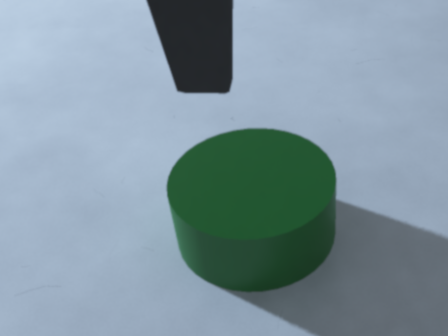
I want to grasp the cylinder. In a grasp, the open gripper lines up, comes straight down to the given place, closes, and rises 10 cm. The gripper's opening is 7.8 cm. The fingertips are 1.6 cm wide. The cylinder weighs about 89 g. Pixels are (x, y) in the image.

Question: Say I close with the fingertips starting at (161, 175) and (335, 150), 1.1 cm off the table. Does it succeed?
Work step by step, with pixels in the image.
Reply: Way in: clear.
The fingers overlap it by 1.8 cm from their tips.
They only catch its edge, so the first finger pushes it aside.
Answer: No.
